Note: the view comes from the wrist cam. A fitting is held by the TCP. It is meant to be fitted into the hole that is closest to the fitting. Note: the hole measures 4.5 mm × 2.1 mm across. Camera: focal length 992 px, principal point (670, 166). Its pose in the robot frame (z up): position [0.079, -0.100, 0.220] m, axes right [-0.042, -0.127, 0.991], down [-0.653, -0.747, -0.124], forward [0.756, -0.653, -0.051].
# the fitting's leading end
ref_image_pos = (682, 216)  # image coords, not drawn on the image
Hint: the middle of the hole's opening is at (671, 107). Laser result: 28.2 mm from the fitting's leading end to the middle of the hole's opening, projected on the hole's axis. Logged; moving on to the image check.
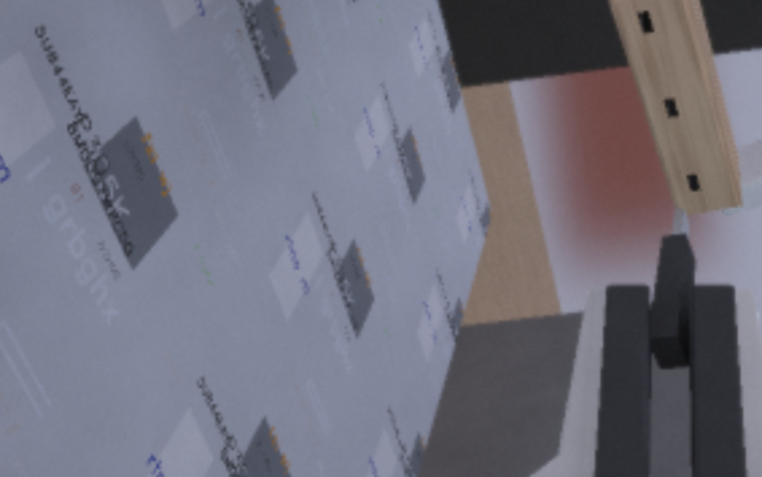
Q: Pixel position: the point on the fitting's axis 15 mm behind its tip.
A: (675, 286)
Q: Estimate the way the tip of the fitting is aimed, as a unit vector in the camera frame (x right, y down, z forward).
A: [0.08, -0.67, 0.74]
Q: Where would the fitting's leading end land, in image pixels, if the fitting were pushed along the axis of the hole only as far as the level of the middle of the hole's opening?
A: (680, 110)
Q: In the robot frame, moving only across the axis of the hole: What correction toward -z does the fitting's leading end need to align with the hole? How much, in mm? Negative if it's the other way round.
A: 1.7
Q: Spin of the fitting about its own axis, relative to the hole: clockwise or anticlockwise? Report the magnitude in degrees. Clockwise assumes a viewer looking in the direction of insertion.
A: Can't tell exactly from this view: probably between 18 deg clockwise and 19 deg anticlockwise. A closer look or another angle would help.
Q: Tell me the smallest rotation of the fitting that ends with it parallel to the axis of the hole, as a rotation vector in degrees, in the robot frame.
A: [0, 5, 0]
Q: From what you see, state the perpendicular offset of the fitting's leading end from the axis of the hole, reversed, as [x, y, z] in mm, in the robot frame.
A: [0.1, 0.8, -1.7]
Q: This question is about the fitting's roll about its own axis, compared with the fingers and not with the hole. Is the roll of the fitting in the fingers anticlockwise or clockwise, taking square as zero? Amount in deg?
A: Unclear from this view: probably between 10 deg clockwise and 28 deg anticlockwise. A closer look or another angle would help.
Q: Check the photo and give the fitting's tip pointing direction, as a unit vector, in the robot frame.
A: [0.99, 0.01, 0.13]
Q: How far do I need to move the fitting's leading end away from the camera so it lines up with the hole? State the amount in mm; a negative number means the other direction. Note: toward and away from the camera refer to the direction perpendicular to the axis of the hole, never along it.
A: -0.6
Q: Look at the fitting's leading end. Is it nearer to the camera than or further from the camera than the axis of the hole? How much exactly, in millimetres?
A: further, 0.6 mm
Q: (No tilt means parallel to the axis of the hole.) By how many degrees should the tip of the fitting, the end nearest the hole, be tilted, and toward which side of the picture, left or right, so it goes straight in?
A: 5° to the left
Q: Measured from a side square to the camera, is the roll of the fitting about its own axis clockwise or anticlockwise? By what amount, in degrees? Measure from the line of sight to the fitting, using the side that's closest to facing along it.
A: Unclear from this view: probably between 6 deg clockwise and 31 deg anticlockwise. I'd look again from closer, or from another side.
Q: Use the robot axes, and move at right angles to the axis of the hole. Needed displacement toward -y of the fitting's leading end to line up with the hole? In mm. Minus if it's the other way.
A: -0.8
